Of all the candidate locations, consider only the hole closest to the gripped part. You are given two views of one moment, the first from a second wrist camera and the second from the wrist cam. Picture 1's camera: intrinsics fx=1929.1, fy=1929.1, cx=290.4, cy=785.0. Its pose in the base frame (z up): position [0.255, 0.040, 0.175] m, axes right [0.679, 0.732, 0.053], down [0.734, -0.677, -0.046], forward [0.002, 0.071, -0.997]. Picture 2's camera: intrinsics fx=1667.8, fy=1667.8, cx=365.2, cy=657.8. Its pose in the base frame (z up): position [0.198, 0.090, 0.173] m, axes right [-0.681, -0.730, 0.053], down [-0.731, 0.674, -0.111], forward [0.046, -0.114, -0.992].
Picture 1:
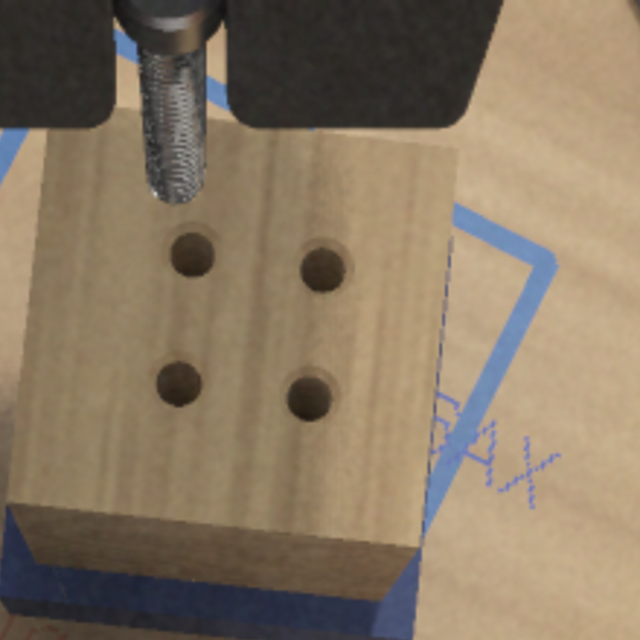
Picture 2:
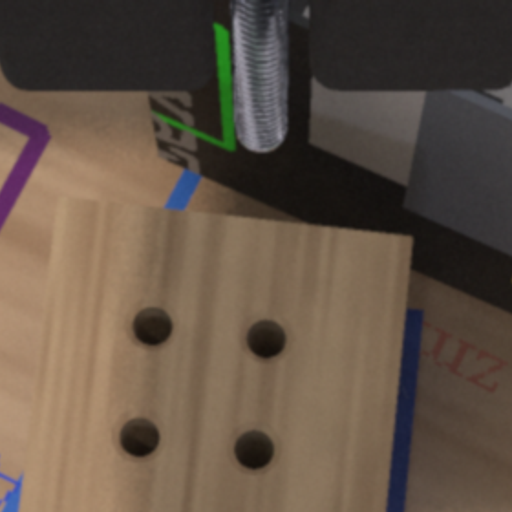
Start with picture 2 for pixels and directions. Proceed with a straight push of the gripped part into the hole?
Yes. It's lined up and straight, so guide it straight in.
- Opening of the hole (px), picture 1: (178, 381)
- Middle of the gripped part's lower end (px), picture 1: (176, 177)
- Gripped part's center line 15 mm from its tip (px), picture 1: (171, 50)
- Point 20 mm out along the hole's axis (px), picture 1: (177, 297)
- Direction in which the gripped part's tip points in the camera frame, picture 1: [-0.05, 0.05, 1.00]
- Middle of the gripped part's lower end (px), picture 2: (261, 129)
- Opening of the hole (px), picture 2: (266, 336)
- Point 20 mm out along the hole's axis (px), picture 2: (264, 250)
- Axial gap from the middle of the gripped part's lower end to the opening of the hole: 40.1 mm
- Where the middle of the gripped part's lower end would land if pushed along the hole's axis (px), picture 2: (265, 337)
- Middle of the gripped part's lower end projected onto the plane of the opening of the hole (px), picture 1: (179, 381)

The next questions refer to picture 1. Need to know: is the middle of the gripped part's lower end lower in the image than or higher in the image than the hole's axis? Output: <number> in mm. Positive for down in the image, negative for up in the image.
0.0
